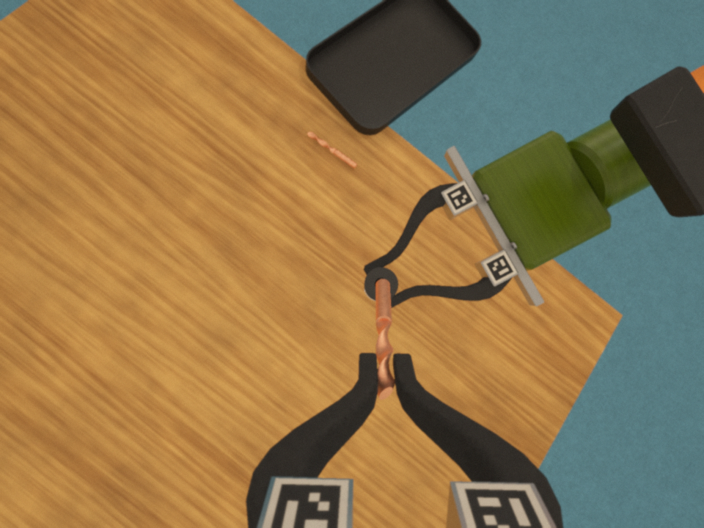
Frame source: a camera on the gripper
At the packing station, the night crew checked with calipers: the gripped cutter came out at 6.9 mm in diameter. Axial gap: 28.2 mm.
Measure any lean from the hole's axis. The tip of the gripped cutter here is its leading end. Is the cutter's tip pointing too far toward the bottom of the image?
No

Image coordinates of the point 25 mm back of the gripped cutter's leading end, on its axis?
(383, 313)

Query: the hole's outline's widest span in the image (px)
13

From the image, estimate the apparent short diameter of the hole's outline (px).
13

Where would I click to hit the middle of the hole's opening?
(381, 284)

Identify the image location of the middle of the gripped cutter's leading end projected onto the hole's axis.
(383, 281)

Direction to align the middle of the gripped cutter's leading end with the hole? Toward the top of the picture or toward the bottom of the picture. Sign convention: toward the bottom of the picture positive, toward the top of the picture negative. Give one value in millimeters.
-1.2

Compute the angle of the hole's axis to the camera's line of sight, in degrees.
4

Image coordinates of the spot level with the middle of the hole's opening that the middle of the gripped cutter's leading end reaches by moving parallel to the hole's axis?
(380, 286)

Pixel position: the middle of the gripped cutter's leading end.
(382, 284)

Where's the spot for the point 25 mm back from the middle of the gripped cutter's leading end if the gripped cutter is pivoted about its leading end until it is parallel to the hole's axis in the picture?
(385, 281)

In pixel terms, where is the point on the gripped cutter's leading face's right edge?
(388, 284)

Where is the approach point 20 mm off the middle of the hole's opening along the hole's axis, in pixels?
(383, 282)

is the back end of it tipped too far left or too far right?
left

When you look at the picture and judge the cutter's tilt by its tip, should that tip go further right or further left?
The tip should go further left.

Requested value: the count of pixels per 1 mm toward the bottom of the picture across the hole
1.8
